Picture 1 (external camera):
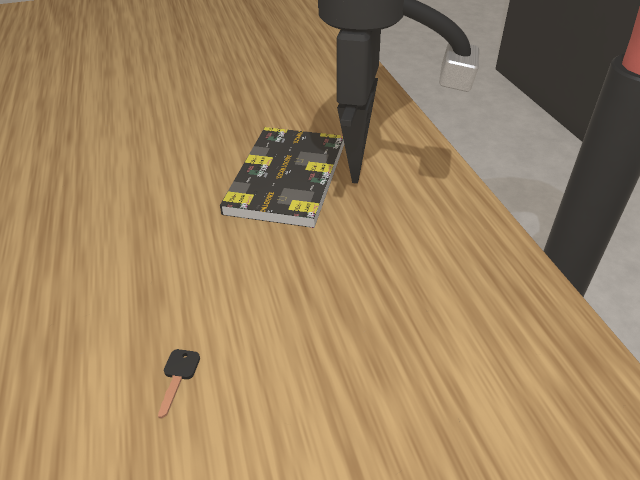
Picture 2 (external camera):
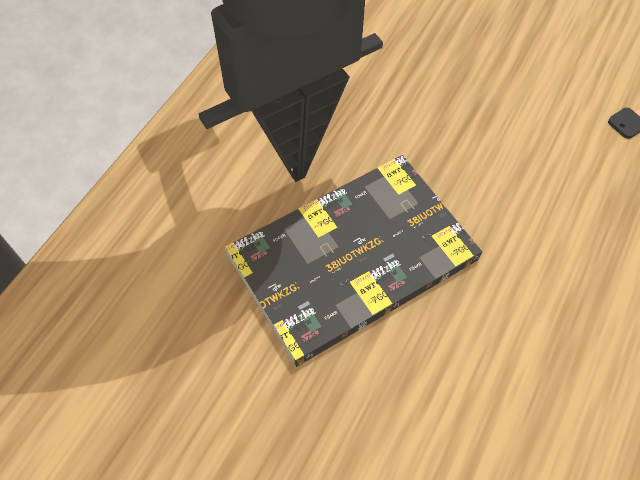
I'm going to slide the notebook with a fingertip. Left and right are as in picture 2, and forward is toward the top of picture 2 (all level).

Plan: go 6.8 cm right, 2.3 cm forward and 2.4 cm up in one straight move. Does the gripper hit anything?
No.
